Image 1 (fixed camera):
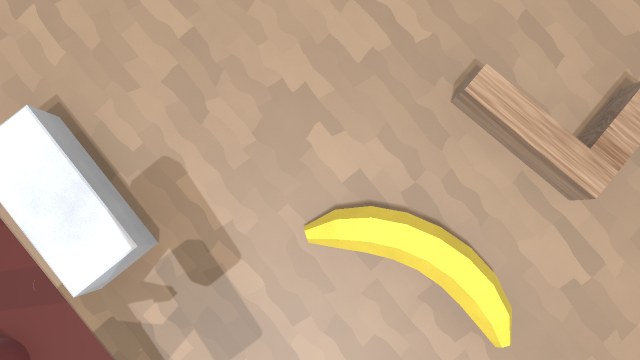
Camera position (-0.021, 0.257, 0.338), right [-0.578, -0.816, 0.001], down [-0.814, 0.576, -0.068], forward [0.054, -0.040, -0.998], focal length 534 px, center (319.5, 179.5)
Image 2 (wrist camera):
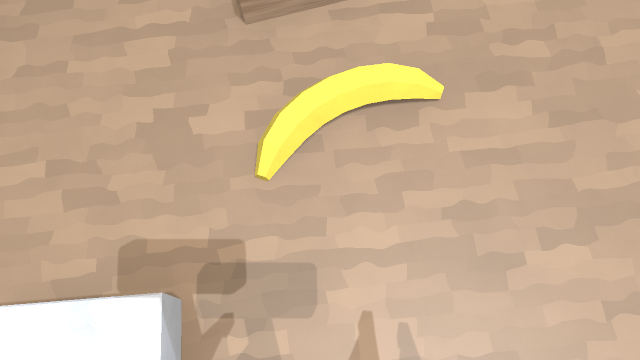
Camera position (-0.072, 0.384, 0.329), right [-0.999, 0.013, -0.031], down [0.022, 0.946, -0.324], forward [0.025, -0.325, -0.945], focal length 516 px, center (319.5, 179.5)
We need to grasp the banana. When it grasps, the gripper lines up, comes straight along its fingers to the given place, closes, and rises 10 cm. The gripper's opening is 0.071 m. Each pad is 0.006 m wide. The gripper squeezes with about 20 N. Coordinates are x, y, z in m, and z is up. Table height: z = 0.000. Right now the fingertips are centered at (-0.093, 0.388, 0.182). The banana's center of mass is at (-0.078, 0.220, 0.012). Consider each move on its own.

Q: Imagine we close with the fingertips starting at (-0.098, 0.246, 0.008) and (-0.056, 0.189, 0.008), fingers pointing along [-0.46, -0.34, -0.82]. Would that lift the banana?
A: Yes

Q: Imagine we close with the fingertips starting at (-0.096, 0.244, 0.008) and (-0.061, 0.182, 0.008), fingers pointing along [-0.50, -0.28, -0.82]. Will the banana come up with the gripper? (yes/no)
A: yes

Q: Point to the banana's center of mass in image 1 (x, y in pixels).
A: (423, 258)

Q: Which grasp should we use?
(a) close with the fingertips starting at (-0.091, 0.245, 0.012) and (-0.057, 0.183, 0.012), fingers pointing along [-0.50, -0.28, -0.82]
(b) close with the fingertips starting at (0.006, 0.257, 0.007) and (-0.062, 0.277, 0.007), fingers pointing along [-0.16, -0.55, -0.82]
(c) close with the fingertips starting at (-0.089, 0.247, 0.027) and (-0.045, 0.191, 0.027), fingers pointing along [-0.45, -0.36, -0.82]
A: (a)
